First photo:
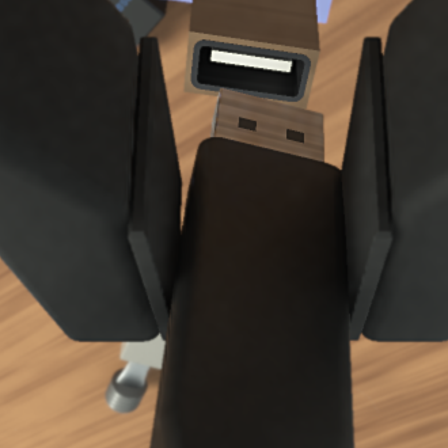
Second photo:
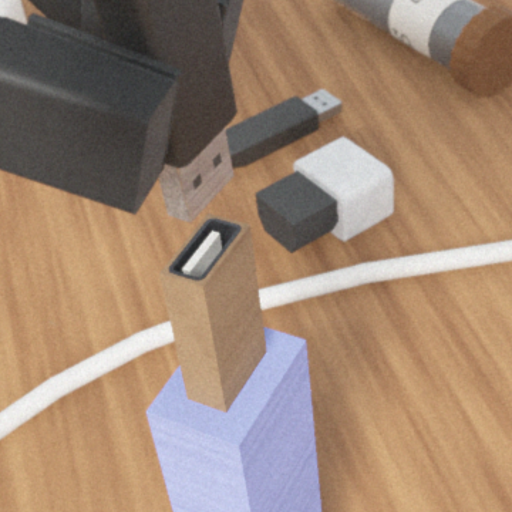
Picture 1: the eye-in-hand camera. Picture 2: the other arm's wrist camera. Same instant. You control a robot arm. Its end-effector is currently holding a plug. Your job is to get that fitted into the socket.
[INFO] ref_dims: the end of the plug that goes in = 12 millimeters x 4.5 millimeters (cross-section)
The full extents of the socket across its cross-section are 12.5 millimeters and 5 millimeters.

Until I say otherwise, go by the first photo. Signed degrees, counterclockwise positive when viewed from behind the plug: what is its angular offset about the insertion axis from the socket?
-5
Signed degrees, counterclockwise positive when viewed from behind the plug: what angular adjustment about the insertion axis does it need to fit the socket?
+5
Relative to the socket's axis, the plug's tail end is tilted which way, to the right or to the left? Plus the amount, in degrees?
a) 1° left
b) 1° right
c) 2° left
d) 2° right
c
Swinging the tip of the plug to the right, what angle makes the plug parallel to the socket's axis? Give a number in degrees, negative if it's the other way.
-2
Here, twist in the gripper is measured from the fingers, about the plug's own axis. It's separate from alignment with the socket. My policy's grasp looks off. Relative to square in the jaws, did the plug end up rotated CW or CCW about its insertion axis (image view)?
CW
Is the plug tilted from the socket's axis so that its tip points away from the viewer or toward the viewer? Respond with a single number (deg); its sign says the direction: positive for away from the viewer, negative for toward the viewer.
1
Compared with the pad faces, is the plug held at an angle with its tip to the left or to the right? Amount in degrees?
2° right
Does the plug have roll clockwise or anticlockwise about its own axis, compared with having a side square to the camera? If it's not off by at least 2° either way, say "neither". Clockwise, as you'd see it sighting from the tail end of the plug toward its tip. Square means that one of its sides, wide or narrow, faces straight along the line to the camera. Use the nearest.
Clockwise
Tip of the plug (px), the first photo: (267, 116)
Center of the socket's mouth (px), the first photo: (250, 71)
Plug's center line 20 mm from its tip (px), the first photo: (261, 236)
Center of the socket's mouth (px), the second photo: (205, 248)
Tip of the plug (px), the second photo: (201, 195)
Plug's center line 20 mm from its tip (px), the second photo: (177, 88)
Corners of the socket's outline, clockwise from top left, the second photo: (211, 220), (238, 228), (199, 278), (171, 269)
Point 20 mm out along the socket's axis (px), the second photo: (187, 146)
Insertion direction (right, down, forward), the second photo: [0.10, 0.71, 0.69]
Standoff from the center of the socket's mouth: 9.1 mm
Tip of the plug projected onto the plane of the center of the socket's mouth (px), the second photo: (209, 239)
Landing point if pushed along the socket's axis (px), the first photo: (267, 70)
